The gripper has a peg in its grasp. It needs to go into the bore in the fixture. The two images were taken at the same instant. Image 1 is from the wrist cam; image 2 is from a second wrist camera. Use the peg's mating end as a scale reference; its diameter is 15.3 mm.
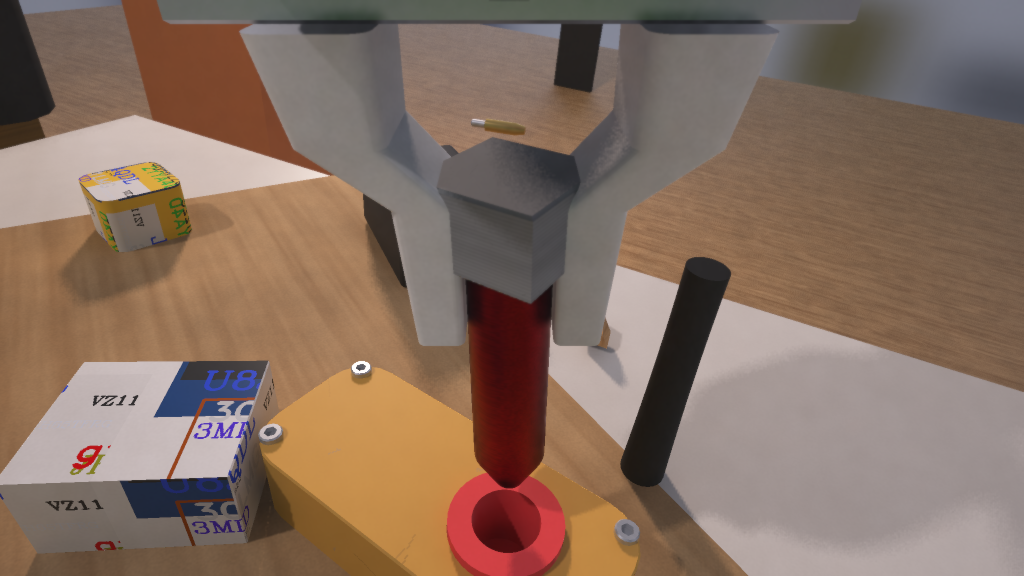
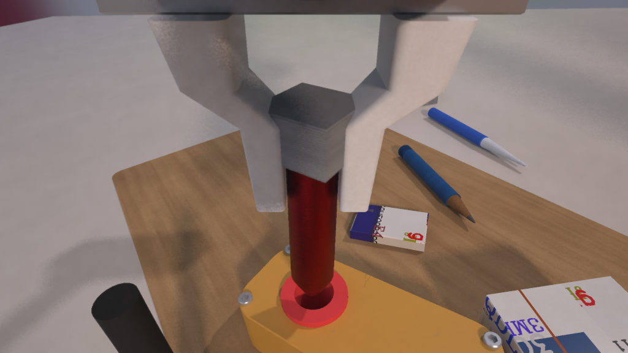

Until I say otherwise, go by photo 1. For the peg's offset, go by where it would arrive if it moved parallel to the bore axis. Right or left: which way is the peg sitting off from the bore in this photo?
left
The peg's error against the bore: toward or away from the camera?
Away
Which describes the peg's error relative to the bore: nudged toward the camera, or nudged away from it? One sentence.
It's nudged away from the camera.
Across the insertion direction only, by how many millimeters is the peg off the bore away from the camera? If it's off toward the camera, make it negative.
+5.1 mm
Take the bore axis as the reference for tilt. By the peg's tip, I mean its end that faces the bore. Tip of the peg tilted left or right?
Right
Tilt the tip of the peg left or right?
Left
